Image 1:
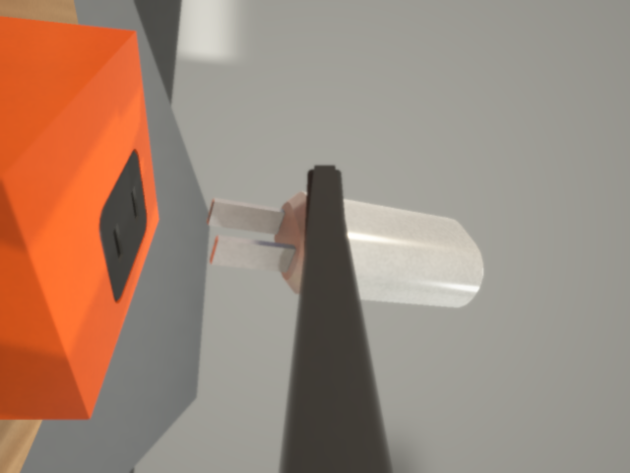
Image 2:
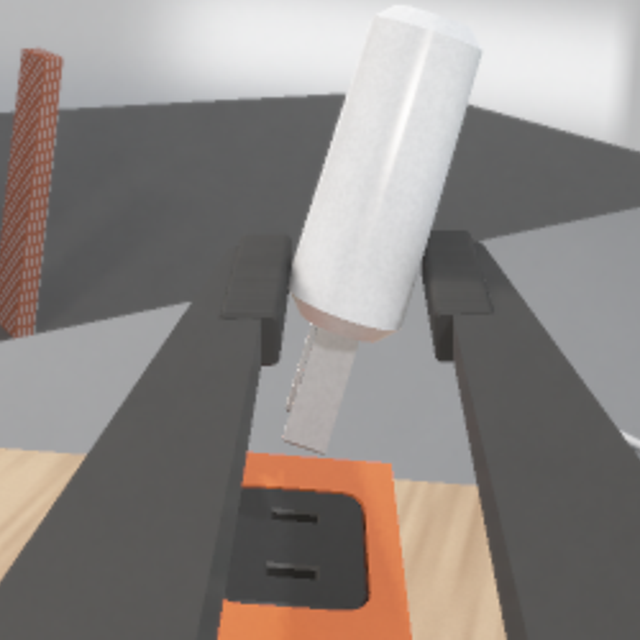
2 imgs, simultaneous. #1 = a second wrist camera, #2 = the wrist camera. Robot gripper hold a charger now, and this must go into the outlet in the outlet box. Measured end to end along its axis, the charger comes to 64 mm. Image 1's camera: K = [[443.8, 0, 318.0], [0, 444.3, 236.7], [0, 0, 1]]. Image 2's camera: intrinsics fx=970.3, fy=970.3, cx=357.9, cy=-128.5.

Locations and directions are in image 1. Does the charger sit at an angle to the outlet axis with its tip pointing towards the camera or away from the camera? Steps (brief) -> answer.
If it were straight, the charger would be seen about 84° from end-on
It's seen about 99° from end-on
Its back end leans 99 - 84 = 15° away from the camera, so its tip points towards the camera
So: towards
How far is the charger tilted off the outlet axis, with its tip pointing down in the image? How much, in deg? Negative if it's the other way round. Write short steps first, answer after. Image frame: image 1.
Tip at x=210, y=229
50 mm back along its center line: x=414, y=256
If it were straight, that would be at x=445, y=241
The difference has a component of 17.7 px down in the image
At about 4.31 px/mm, that's 17.7 / 4.31 = 4.1 mm
Its back end leans asin(4.1 / 50) = 5° that way, so its tip points up in the image
So: -5
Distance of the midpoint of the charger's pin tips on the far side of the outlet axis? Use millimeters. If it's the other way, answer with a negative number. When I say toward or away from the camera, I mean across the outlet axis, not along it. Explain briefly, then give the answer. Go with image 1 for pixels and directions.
Image 1: tip at x=210, y=229, outlet at x=127, y=223
Image 2: tip at x=303, y=431, outlet at x=294, y=542
Let g be the gap along the axis, d the offset away from image 1's camera, and s the offset downward in image 1
s ≈ 0.4 mm
In image 1 it looks 15.6 mm out along the axis: 0.96 g + 0.27 d = 15.6
In image 2 it looks -0.1 mm across the axis (right is positive): 0.59 d + 0.8 s = -0.1
Solving: g = 16.5 mm, d = -0.7 mm
So: -0.7
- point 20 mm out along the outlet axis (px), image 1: x=229, y=228
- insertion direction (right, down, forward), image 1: [-0.99, -0.05, -0.14]
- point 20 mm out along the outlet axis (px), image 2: x=307, y=403
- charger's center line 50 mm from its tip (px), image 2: x=405, y=100
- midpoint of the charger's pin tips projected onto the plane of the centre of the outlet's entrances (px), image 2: x=293, y=545
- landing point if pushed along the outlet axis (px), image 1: x=126, y=225
